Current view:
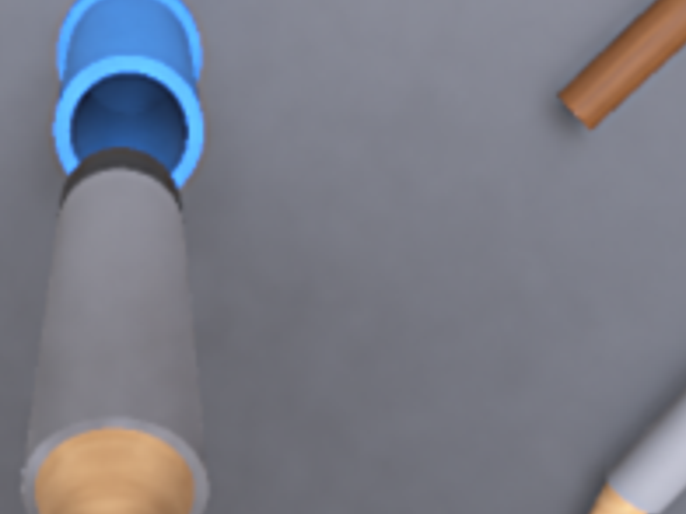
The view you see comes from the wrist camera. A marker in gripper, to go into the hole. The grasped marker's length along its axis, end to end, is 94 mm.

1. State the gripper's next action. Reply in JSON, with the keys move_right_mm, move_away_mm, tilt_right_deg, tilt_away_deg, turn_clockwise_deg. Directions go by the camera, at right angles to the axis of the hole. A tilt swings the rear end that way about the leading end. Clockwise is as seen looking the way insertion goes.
{"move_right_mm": 1.1, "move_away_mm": 0.0, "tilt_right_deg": 0, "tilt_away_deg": 0, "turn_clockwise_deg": 0}
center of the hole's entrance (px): (129, 134)
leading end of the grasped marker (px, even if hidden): (121, 204)
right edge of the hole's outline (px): (188, 136)
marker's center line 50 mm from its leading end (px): (117, 394)
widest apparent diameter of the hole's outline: 121 px
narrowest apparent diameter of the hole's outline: 119 px
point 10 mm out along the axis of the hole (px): (128, 156)
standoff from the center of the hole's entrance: 29.3 mm
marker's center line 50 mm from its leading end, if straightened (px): (116, 394)
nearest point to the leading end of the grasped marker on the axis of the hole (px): (128, 205)
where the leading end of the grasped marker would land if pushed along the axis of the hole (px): (122, 134)
